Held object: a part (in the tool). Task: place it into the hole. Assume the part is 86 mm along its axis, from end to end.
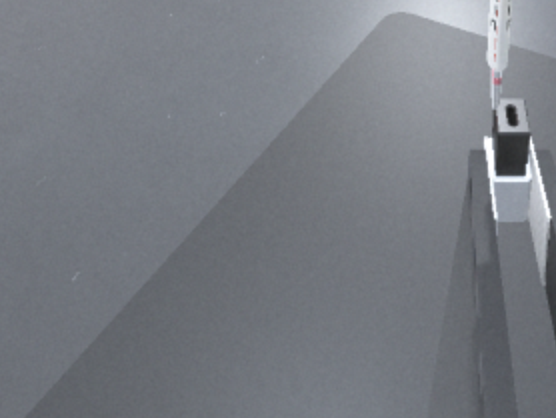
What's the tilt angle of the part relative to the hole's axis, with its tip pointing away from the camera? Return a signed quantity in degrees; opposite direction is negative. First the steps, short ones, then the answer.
Tip at (494, 103)
20 mm back along its center line: (498, 37)
If it were straight, that would be at (498, 35)
The difference has a component of 1.5 px toward the camera
At about 2.2 px/mm, that's 1.5 / 2.2 = 0.7 mm
Its tail end leans asin(0.7 / 20) = 2° that way, so its tip points away from the camera
So: 2
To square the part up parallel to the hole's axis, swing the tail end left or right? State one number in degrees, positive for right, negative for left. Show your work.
Tip at (494, 103)
20 mm back along its center line: (498, 37)
If it were straight, that would be at (498, 35)
The difference has a component of 0.4 px right
At about 4.28 px/mm, that's 0.4 / 4.28 = 0.1 mm
Its tail end leans asin(0.1 / 20) = 0° that way
So: 0
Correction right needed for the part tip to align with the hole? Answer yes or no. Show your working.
Tip at (494, 103), hole at (511, 115)
Gap along the axis ≈ 3.7 mm
Pushed straight in, it lands at (493, 114)
Its miss has a component of 18.1 px left
Scale that way ≈ 3.91 px/mm
Offset = 18.1 / 3.91 = 4.6 mm
So: Yes
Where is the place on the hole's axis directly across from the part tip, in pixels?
(512, 103)
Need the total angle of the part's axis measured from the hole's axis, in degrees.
2
